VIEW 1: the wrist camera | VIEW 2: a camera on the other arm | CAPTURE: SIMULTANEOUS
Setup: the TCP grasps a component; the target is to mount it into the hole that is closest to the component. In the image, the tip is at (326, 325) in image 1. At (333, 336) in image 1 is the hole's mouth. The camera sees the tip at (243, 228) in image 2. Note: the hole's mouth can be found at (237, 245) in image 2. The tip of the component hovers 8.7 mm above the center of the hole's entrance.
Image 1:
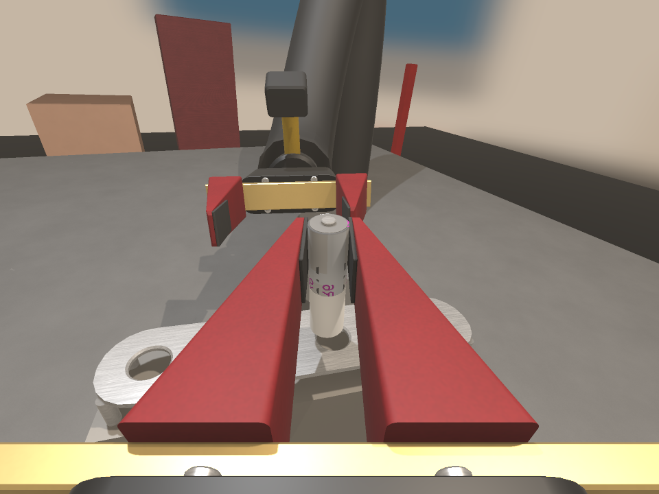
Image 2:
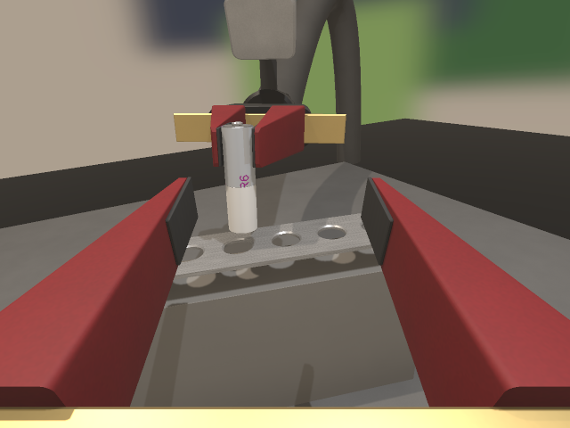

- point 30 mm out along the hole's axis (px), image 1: (339, 283)
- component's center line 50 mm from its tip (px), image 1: (328, 222)
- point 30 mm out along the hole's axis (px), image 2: (230, 189)
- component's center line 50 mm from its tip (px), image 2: (237, 125)
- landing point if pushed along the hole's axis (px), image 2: (245, 243)
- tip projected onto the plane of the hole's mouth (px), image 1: (325, 339)
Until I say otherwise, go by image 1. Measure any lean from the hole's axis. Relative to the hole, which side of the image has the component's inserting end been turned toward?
Right
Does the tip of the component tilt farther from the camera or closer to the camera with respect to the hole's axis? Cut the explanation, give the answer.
farther
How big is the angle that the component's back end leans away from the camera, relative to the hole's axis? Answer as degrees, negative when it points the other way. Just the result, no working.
-3
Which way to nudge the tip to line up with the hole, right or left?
right
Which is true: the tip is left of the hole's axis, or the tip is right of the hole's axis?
left
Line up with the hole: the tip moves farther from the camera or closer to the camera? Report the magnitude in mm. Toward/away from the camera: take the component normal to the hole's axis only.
farther, 2 mm
